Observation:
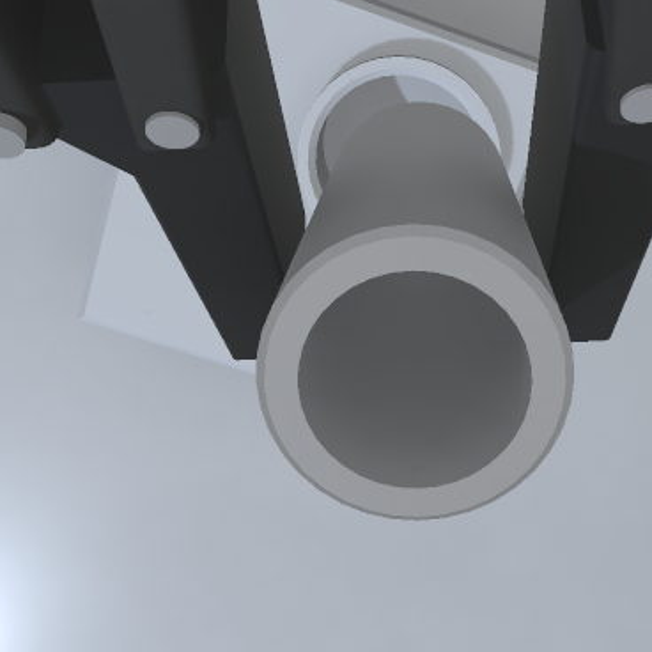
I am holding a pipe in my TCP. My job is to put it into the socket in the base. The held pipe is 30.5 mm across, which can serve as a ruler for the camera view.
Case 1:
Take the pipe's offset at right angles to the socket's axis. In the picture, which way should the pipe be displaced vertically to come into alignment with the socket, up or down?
Down
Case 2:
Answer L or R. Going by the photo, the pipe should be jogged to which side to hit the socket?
L
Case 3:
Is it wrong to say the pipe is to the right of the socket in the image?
No
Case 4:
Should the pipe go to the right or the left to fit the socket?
It should go to the left.
